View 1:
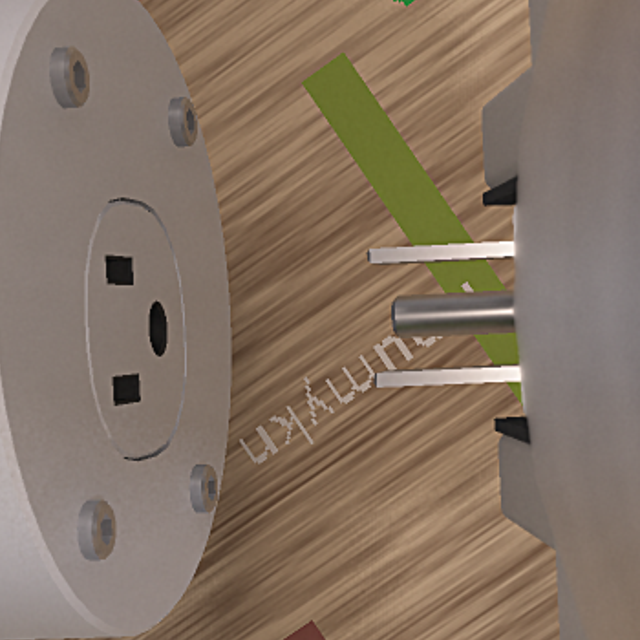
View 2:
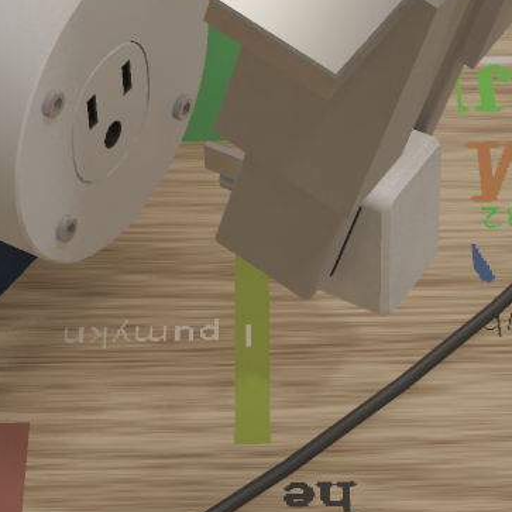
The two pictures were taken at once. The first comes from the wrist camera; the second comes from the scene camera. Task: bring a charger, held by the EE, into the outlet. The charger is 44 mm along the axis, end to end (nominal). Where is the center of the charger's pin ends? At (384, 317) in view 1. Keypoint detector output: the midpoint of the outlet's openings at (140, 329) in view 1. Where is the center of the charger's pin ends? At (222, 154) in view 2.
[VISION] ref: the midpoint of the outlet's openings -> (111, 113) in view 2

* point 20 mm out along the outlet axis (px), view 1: (318, 320)
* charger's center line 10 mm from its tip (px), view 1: (476, 313)
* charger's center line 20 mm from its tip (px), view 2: (307, 187)
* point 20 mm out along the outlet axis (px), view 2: (192, 145)
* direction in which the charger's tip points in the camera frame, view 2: [-0.85, -0.34, 0.41]
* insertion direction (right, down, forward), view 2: [-0.85, -0.34, 0.41]
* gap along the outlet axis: 27.5 mm
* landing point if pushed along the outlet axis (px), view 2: (110, 110)
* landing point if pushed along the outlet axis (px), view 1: (137, 329)

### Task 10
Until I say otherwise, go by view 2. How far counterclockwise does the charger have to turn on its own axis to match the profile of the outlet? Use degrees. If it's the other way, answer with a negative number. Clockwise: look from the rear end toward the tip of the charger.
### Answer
0

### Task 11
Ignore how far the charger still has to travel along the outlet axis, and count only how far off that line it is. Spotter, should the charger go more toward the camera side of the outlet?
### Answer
No

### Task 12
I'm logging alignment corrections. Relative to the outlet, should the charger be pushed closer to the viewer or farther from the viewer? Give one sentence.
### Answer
It should be pushed farther from the viewer.

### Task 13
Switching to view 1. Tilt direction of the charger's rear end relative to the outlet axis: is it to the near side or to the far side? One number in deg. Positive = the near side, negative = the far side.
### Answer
0
